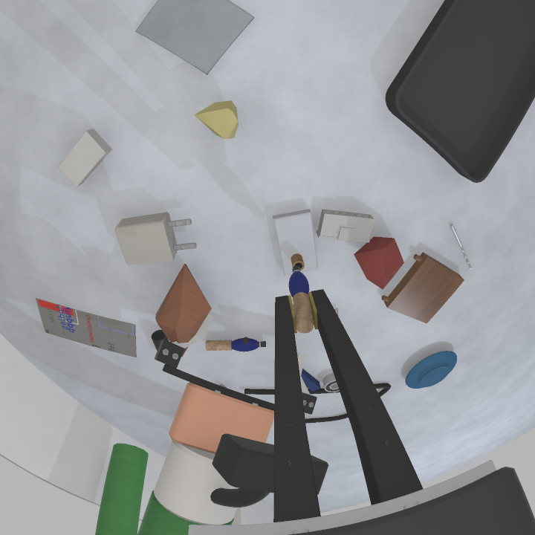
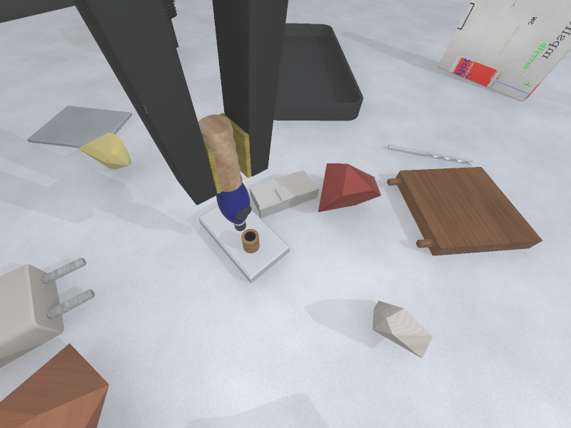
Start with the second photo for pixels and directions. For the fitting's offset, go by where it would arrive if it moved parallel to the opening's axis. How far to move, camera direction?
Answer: 1.9 mm toward the camera.

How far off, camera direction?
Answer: 1.9 mm too far from the camera.

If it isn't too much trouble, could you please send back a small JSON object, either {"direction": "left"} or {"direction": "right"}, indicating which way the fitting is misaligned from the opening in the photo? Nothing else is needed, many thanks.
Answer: {"direction": "left"}

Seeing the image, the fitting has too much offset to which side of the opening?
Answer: The left

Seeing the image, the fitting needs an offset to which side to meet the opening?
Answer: The right

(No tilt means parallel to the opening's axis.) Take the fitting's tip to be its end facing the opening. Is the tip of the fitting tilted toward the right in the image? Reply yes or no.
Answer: yes

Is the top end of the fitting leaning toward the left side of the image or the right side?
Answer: Left side
